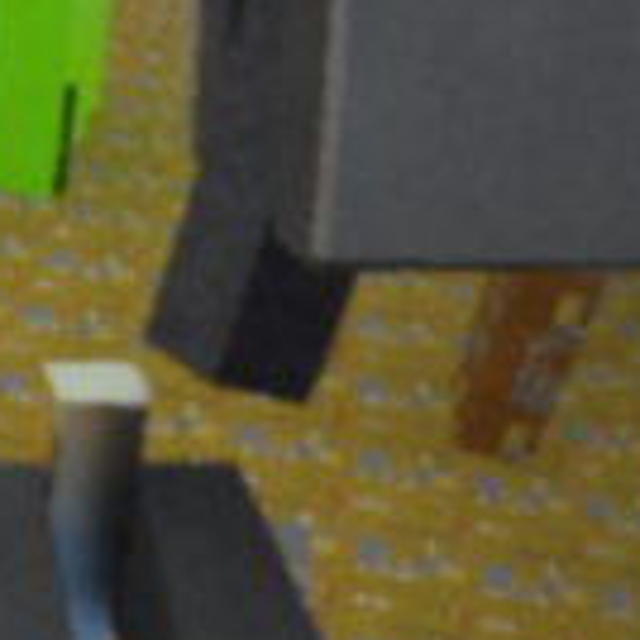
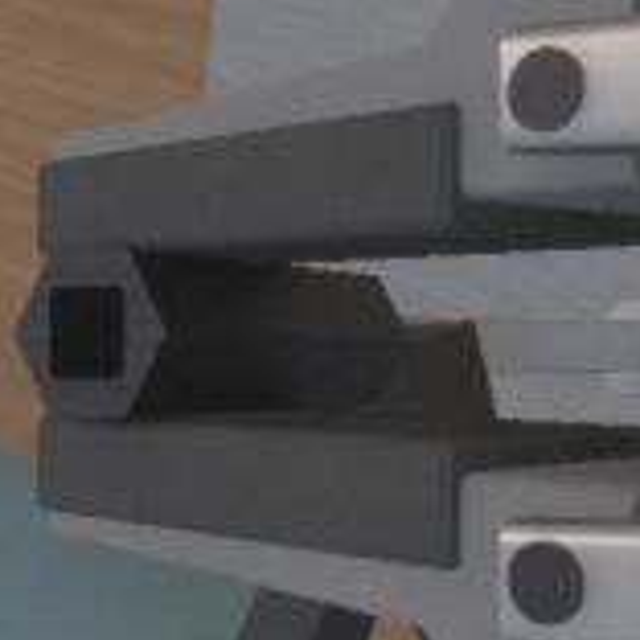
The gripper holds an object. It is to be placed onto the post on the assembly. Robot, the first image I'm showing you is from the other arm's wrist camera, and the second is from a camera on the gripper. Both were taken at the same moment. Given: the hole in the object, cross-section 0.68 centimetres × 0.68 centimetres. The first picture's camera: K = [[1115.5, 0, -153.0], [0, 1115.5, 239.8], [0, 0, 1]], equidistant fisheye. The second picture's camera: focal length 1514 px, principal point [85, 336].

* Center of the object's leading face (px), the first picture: [233, 362]
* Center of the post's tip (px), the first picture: [97, 381]
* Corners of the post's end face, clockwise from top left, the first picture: [42, 361], [131, 363], [154, 402], [58, 401]
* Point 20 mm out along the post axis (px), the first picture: [130, 81]
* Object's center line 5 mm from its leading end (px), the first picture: [257, 294]
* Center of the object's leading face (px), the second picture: [344, 340]
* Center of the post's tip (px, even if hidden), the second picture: [277, 348]
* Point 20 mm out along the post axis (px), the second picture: [126, 348]
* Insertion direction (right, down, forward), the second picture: [0.75, 0.00, 0.66]
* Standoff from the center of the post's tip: 1.4 mm
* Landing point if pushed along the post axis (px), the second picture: [354, 340]
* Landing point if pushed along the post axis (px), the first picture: [229, 381]

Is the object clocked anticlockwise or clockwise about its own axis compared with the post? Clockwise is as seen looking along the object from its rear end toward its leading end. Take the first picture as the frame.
Clockwise

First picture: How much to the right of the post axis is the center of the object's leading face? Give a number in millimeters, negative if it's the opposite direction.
+8.9

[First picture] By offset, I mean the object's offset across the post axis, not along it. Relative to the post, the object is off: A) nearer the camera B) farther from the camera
B

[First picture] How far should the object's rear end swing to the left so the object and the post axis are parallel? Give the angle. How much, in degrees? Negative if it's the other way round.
+10.5

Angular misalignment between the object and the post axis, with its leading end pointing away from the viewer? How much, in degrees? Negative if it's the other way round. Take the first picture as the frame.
-3.9

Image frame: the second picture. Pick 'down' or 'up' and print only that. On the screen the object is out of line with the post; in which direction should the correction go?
down

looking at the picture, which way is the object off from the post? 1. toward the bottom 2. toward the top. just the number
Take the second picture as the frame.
2
